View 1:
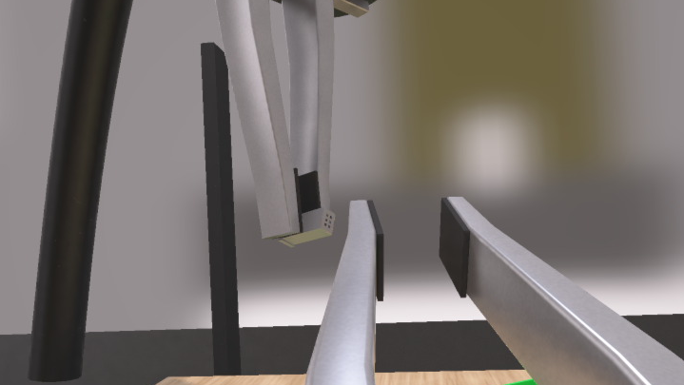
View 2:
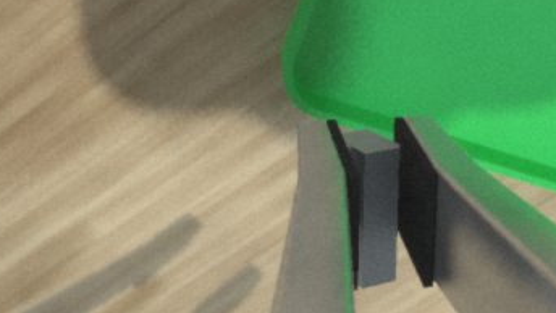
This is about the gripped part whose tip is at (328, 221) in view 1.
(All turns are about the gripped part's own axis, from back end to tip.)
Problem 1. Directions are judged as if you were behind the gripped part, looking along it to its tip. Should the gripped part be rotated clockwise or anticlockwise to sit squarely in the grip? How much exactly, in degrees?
23 degrees clockwise
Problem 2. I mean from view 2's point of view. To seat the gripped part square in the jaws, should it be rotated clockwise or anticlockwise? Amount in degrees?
23 degrees clockwise
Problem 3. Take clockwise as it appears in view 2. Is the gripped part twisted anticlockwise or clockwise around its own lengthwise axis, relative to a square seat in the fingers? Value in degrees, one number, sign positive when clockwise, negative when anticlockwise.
-23
